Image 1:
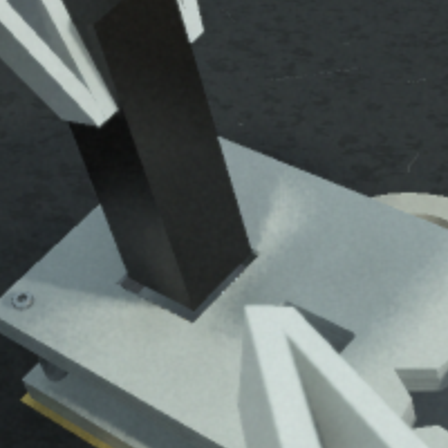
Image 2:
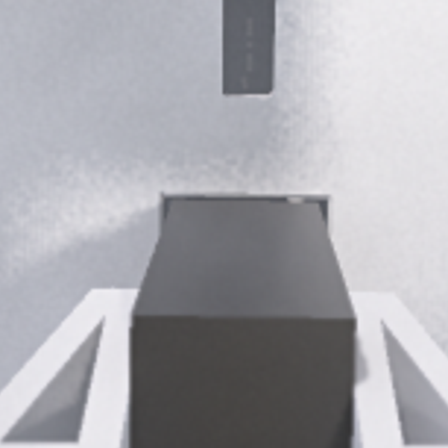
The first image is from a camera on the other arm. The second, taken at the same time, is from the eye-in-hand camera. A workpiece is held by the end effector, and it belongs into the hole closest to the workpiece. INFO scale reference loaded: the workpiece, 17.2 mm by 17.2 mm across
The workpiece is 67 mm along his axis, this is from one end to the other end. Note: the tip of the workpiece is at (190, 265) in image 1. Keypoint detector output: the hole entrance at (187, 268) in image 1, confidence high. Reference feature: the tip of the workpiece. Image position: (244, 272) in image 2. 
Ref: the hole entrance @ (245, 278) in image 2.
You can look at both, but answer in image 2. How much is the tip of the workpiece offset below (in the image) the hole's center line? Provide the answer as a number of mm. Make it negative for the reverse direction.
-1.1
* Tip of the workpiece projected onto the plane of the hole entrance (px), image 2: (244, 270)
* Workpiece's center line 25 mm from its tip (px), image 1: (157, 170)
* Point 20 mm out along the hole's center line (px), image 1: (161, 194)
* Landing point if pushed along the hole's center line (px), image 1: (192, 270)
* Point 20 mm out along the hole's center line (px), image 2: (244, 313)
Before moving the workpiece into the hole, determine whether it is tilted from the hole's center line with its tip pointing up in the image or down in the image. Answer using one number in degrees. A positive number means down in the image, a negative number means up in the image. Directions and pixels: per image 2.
0
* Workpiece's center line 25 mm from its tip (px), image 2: (244, 315)
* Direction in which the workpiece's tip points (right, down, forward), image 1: [0.25, 0.66, 0.70]
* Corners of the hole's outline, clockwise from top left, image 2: (164, 196), (328, 199), (324, 359), (163, 357)
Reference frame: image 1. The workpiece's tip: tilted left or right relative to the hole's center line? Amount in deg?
0°
